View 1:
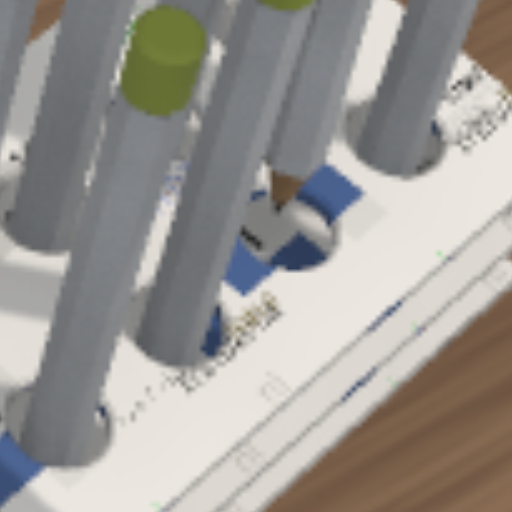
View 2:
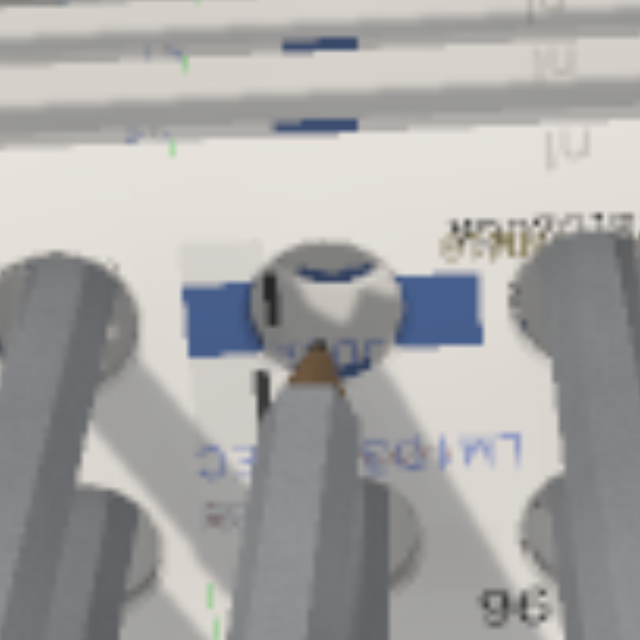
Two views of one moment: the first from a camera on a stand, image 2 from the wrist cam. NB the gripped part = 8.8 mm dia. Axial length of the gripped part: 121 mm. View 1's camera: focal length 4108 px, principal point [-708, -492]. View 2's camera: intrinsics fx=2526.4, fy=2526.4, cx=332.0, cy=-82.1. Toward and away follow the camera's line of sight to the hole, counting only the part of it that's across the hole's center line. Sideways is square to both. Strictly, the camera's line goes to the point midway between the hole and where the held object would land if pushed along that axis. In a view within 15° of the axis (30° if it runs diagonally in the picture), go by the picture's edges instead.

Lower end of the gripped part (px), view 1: [277, 210]
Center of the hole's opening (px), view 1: [287, 225]
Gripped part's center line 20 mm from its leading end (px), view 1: [303, 120]
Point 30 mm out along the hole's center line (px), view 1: [330, 100]
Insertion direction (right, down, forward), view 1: [-0.01, 0.69, 0.73]
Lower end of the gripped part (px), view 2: [320, 342]
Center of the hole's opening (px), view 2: [326, 316]
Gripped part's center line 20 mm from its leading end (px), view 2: [303, 476]
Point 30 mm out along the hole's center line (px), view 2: [317, 507]
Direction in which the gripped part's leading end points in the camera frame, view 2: [0.06, -0.40, 0.92]
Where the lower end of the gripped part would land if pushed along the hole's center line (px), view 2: [320, 341]
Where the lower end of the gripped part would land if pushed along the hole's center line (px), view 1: [276, 211]
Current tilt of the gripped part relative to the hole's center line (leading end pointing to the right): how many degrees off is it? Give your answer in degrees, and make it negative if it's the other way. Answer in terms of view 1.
2
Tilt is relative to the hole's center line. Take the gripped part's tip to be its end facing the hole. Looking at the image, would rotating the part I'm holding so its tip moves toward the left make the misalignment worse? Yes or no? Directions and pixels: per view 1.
No
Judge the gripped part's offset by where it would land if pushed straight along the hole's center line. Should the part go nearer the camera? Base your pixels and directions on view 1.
Yes
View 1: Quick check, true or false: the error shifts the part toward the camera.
False
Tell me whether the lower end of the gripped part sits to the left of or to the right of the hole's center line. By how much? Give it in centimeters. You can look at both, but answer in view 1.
Left, 0.19 cm
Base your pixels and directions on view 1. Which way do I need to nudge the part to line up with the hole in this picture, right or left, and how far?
Right, 1.9 mm
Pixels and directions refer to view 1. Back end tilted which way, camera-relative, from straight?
Away from the camera.
